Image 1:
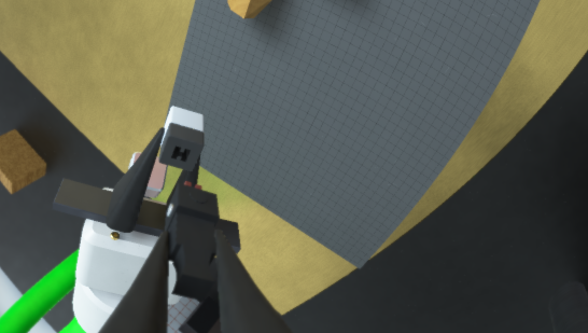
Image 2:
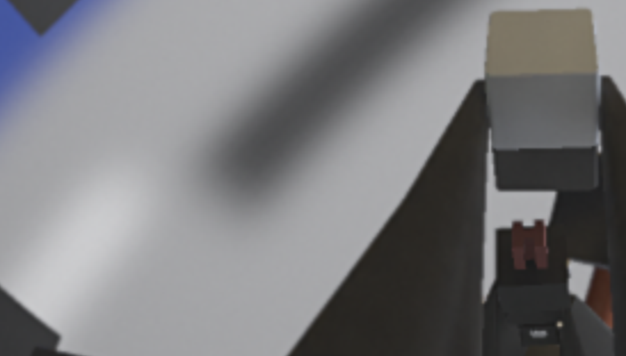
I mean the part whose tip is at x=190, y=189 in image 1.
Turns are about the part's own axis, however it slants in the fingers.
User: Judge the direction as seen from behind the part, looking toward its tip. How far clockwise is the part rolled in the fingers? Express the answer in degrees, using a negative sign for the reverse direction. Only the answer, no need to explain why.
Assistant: 23
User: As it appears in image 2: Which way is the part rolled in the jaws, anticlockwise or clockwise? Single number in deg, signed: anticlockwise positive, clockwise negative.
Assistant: 23
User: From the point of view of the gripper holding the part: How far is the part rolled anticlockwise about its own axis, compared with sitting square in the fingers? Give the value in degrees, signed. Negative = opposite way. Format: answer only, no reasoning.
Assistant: -23
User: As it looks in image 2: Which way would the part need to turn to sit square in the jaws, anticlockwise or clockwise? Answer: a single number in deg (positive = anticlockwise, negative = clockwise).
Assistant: -23
